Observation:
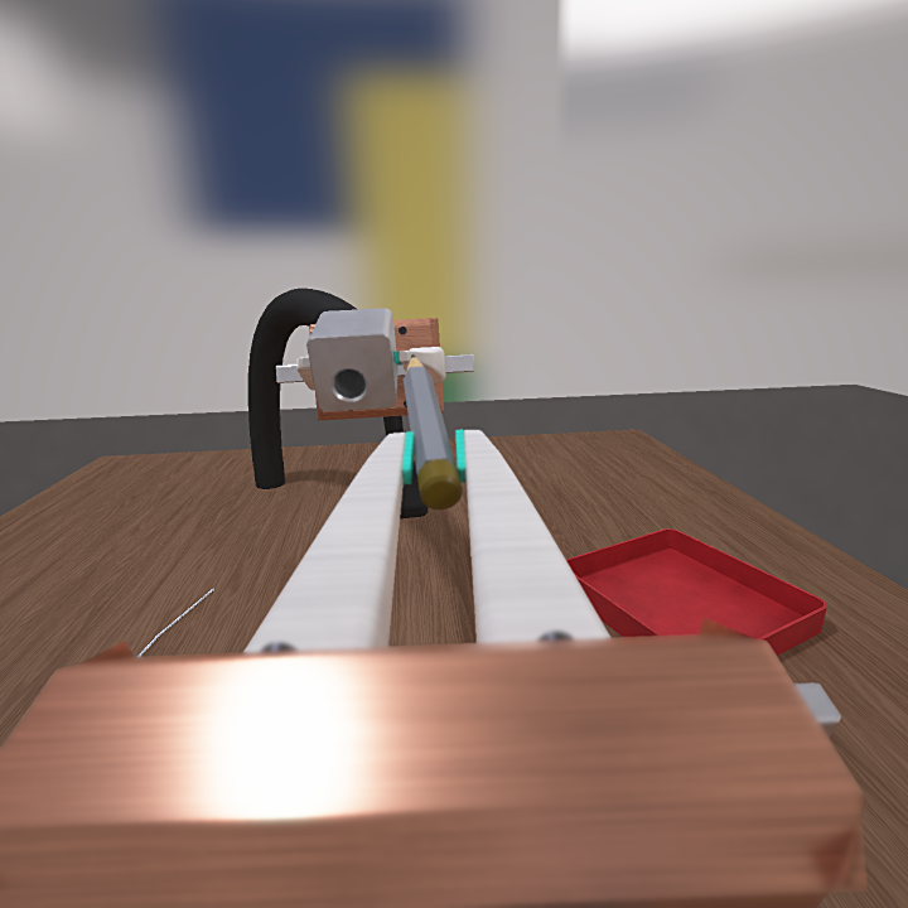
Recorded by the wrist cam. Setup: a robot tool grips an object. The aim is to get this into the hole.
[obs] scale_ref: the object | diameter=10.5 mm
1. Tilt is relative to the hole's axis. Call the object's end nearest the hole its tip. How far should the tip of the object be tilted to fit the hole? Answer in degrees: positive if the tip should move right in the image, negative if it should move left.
+4°

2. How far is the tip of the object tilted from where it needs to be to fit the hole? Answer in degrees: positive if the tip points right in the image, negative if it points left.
-4°

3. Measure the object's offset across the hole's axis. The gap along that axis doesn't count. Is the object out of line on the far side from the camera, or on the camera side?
On the camera side, 17 mm.

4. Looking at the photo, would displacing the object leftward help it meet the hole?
Yes

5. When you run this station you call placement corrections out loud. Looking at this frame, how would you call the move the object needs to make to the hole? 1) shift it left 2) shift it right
1

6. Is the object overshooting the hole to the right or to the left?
right
